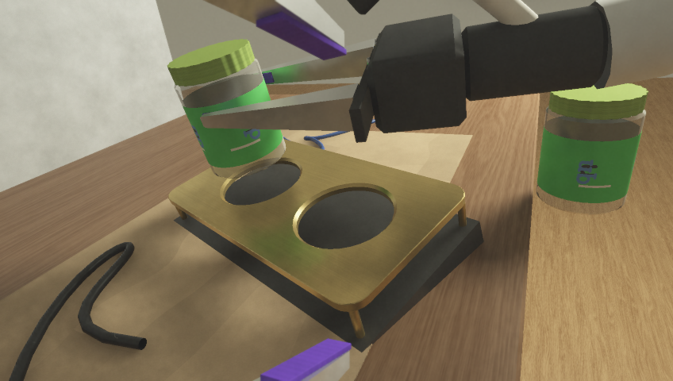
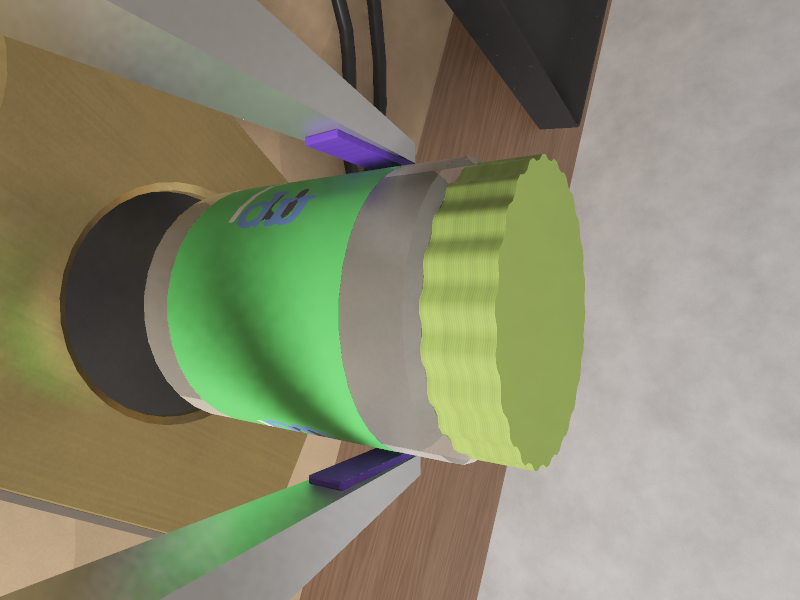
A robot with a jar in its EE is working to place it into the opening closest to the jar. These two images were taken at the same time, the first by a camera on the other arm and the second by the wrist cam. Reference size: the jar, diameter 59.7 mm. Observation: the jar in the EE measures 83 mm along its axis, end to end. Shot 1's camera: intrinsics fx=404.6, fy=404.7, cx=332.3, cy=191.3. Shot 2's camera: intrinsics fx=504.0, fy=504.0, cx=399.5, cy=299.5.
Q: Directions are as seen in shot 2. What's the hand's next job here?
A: Move the jar 2.7 mm nearer to the camera. Then slide it straight in.
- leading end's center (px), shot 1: [249, 158]
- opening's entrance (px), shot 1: [261, 179]
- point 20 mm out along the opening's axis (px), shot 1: [252, 158]
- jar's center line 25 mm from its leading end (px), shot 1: [238, 130]
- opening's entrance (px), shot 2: [191, 303]
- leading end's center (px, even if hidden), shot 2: [244, 304]
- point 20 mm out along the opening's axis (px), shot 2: [237, 304]
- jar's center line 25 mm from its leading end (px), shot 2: [314, 305]
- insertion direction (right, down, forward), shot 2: [-0.85, -0.01, 0.53]
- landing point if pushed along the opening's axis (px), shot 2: [199, 303]
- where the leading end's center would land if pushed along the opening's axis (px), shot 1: [258, 179]

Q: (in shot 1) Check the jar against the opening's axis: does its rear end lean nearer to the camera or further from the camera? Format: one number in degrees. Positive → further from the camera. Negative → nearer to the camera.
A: 0
